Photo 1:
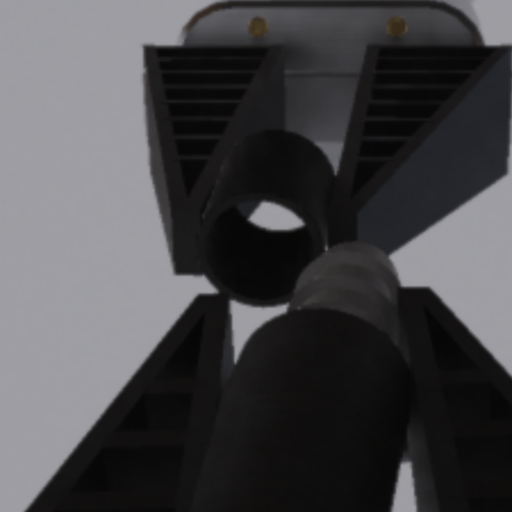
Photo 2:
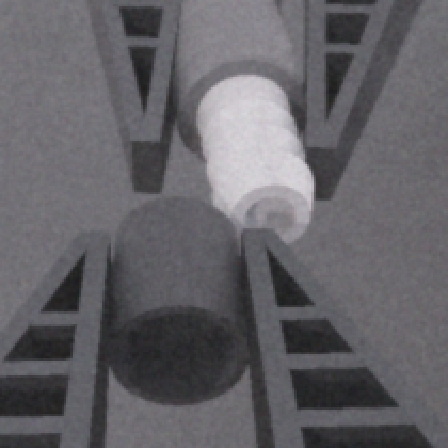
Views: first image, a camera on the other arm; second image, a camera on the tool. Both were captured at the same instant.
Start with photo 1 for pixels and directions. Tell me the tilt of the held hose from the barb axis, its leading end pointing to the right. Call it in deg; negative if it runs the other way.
4.7
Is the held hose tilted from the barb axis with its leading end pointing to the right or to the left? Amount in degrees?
right, 4.7°
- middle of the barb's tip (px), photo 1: (356, 280)
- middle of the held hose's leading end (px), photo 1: (259, 251)
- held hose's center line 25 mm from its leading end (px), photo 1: (277, 185)
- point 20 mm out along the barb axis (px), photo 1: (373, 224)
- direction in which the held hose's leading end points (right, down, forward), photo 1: [-0.10, 0.51, -0.85]
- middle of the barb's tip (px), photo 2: (270, 218)
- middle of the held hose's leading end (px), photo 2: (176, 246)
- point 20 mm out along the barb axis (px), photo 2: (292, 301)
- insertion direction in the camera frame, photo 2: [-0.11, -0.65, 0.75]
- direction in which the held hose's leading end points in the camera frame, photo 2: [-0.03, -0.66, 0.75]
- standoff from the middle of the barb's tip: 1 mm
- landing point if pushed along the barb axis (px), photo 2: (175, 242)
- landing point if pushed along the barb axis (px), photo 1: (258, 254)
